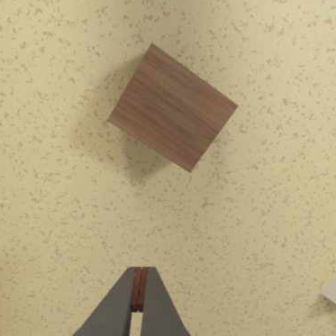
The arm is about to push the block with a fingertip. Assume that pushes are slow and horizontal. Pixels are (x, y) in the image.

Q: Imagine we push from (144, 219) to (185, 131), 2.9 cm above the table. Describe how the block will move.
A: It slides, and turns counterclockwise by about 25° (seen from above).
